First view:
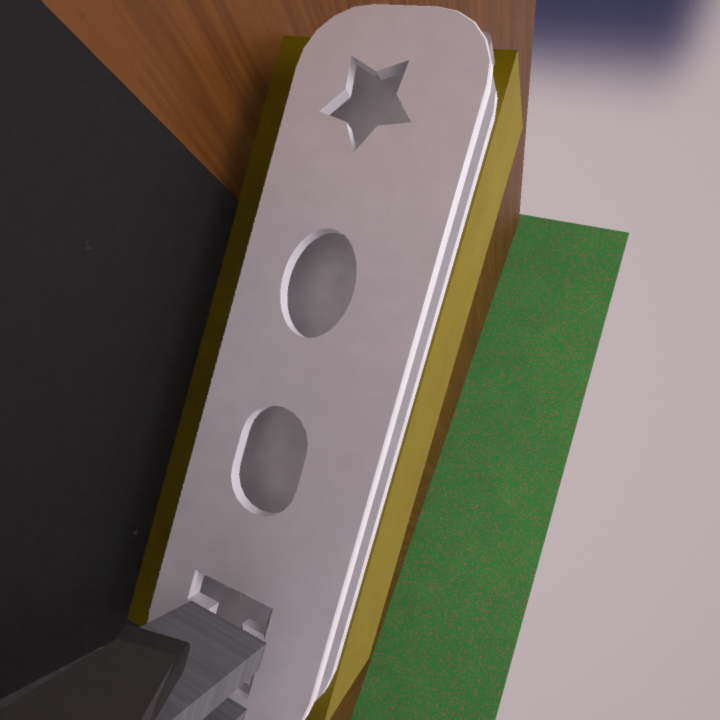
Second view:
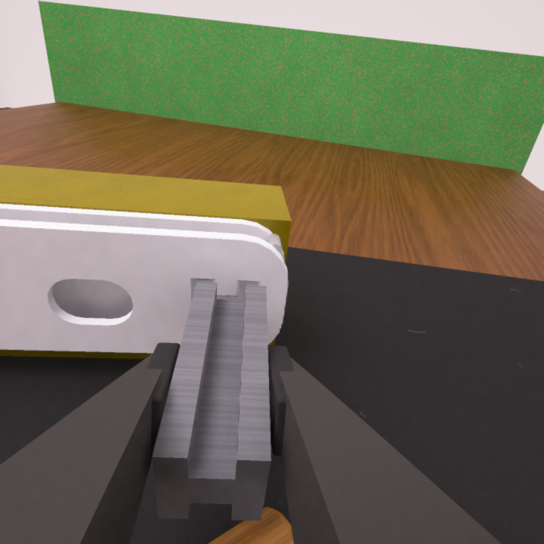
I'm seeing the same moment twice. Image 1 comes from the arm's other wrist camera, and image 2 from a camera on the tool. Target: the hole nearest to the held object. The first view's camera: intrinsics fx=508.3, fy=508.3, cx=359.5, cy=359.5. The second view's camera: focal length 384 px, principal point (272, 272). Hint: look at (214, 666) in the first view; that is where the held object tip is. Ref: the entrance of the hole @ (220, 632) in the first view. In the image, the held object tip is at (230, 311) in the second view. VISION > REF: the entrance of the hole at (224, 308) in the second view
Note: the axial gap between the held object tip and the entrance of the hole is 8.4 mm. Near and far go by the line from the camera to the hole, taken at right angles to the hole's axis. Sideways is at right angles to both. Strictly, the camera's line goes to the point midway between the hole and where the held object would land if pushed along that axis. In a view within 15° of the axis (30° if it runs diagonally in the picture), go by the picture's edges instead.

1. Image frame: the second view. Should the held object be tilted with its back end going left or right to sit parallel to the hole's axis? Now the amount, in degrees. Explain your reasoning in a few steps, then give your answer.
Tip at (230, 311)
50 mm back along its center line: (215, 452)
If it were straight, that would be at (225, 449)
The difference has a component of 10.5 px left
At about 4.67 px/mm, that's 10.5 / 4.67 = 2.2 mm
Its back end leans asin(2.2 / 50) = 3° that way, so its tip points right
So: right, 3°
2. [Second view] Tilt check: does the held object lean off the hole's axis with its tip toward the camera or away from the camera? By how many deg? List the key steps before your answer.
If it were straight, the held object would be seen about 36° from end-on
It's seen about 38° from end-on
Its back end leans 38 - 36 = 2° away from the camera, so its tip points toward the camera
So: toward, 2°
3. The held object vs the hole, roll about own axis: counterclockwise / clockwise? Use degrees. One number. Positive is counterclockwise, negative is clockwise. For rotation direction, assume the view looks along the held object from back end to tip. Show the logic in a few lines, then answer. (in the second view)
Across its tip, its midline runs from (196, 309) to (263, 313)
Matched to the hole, that would run from (196, 309) to (263, 313)
So it's rolled about 0°
So: 0
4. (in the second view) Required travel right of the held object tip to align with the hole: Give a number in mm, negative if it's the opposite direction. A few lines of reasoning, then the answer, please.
Tip at (230, 311), hole at (224, 308)
Gap along the axis ≈ 8.4 mm
Pushed straight in, it lands at (230, 296)
Its miss has a component of 5.2 px right
Scale that way ≈ 2.89 px/mm
Offset = 5.2 / 2.89 = 1.8 mm
So: -1.8
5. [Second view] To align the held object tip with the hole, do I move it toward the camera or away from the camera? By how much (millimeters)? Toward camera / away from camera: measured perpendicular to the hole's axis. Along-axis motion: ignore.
away, 4.9 mm
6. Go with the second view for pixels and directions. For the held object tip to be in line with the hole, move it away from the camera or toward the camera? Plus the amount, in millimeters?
away, 4.9 mm
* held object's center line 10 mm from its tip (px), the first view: (185, 687)
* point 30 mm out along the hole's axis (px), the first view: (128, 702)
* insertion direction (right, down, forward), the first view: [0.33, 0.05, 0.94]
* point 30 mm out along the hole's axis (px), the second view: (221, 370)
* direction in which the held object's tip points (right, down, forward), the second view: [-0.03, -0.53, 0.85]
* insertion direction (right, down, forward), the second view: [-0.08, -0.51, 0.86]
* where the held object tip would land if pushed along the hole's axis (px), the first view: (235, 648)
